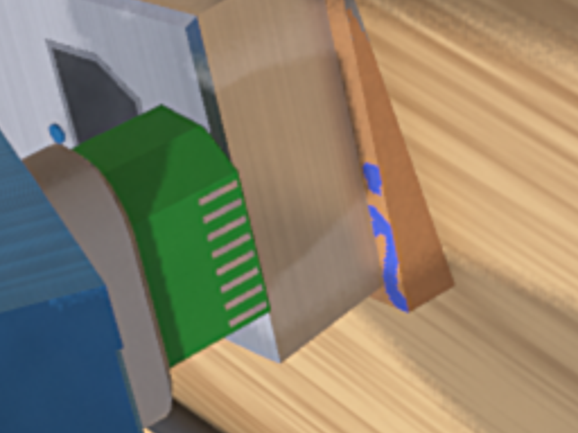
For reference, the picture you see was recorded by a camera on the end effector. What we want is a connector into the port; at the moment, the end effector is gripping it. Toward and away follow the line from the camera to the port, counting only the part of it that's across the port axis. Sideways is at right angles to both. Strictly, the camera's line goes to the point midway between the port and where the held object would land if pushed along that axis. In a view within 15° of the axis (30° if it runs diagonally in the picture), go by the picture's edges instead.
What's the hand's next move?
Tilt the connector's tail end 5 deg down in the image and 7 deg closer to the camera, pivoting on its tip. Move the connector 9.6 mm up in the image and 15.2 mm farther from the camera. Then guide it straight in.
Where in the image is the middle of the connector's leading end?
(221, 220)
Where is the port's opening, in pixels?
(114, 153)
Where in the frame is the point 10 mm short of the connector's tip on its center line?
(116, 276)
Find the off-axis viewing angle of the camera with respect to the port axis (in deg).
61 deg
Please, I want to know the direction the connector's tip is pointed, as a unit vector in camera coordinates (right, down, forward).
[0.83, -0.36, 0.42]
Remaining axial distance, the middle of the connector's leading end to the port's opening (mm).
3.4 mm
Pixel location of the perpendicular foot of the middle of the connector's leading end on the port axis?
(85, 171)
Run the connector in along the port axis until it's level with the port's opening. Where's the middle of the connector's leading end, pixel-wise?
(251, 200)
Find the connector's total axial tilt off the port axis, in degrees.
9 deg
